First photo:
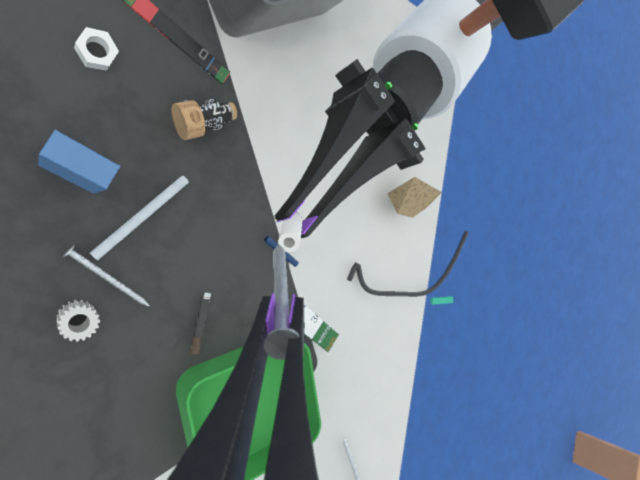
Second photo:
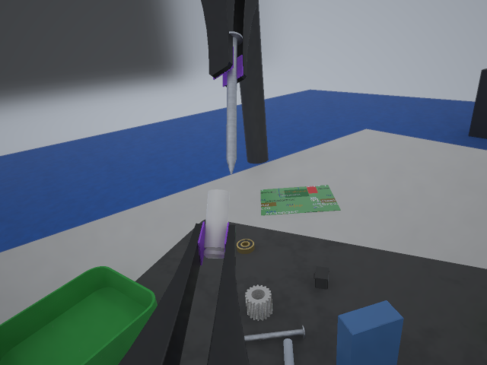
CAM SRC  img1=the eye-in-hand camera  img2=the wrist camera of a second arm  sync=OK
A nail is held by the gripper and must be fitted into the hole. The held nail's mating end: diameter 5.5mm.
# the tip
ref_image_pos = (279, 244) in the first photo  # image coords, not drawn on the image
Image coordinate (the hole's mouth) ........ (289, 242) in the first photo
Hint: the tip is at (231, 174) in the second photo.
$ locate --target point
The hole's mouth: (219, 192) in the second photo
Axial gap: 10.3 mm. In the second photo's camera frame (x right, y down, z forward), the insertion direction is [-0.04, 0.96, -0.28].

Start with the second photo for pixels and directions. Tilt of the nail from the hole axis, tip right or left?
Right

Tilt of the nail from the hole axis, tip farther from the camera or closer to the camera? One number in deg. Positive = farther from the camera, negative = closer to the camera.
6

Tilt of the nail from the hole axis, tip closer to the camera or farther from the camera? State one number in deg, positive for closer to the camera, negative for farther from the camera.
-6

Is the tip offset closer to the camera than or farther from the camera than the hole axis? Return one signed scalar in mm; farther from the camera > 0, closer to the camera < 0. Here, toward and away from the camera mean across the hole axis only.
0.3
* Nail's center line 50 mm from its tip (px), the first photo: (281, 298)
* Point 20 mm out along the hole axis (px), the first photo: (286, 261)
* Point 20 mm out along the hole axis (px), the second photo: (221, 155)
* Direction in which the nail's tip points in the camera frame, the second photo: [0.00, 0.99, -0.17]
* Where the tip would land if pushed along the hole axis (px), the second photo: (230, 193)
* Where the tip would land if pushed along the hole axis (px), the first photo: (280, 235)

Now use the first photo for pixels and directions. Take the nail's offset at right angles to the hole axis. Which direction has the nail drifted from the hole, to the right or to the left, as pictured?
It has drifted to the left.
